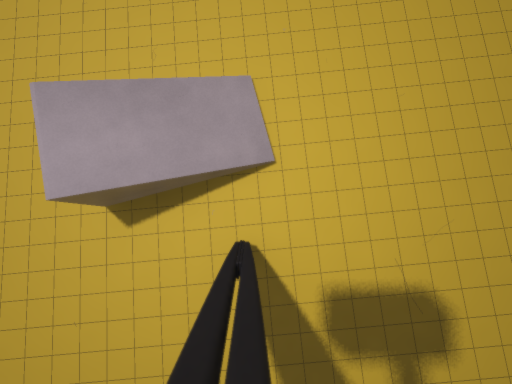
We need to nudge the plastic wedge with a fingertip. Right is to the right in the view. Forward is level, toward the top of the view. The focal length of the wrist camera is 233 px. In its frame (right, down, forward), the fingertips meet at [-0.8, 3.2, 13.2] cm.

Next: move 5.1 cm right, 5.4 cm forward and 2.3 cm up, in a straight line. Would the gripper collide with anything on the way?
No.
